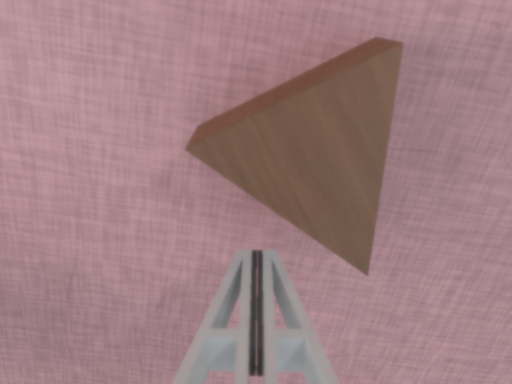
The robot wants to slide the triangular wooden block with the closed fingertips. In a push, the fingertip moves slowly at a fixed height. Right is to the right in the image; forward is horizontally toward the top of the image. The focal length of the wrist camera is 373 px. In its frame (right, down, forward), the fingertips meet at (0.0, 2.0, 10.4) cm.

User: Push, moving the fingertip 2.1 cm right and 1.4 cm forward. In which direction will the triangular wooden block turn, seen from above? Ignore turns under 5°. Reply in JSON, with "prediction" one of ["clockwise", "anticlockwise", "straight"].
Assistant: {"prediction": "anticlockwise"}
